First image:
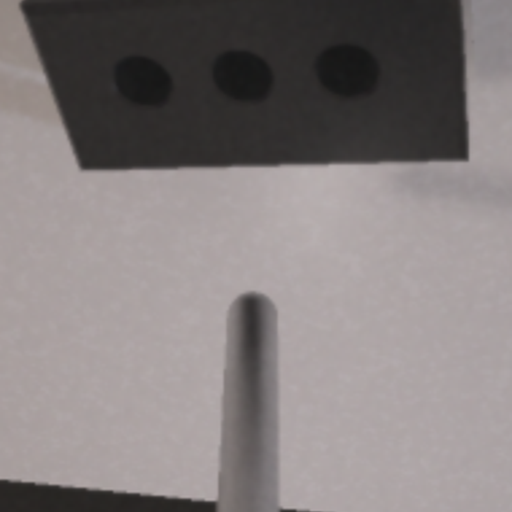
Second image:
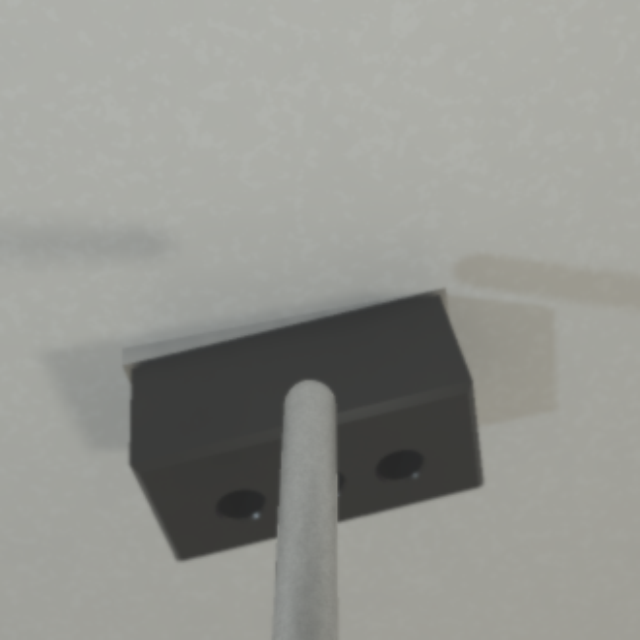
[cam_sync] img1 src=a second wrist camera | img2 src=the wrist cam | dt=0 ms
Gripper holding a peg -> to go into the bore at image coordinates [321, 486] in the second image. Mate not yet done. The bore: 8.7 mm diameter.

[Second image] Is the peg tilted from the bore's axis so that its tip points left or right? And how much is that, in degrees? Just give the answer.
9° right
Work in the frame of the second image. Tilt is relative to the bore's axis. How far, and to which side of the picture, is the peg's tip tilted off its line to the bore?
9° to the right
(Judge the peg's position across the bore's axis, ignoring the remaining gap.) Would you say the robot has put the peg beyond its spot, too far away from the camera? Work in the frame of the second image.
No
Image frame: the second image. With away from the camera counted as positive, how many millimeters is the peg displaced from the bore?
-36.5 mm
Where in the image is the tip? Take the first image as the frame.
(252, 298)
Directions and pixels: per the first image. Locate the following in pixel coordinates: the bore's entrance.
(241, 78)
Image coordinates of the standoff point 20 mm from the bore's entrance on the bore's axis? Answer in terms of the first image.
(210, 168)
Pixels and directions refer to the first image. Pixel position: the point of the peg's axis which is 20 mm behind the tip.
(250, 408)
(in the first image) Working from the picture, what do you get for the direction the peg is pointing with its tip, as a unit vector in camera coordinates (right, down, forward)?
[0.00, -0.57, 0.82]
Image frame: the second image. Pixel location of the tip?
(310, 387)
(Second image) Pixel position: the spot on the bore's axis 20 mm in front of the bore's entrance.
(339, 587)
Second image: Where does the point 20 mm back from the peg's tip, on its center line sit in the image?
(308, 499)
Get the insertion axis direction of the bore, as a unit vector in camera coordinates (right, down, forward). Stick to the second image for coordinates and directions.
[-0.16, -0.56, 0.81]
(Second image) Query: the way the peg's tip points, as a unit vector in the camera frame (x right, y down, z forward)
[0.00, -0.57, 0.82]
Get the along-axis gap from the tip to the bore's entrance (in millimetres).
8.2
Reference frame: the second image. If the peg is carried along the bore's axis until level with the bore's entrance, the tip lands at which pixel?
(303, 348)
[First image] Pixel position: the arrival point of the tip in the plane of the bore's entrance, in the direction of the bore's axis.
(261, 260)
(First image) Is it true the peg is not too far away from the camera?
No
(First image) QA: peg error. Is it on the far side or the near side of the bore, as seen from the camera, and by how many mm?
Far side, 35.0 mm
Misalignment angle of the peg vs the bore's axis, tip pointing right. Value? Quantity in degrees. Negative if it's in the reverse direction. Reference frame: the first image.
-9
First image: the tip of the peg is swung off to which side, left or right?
left
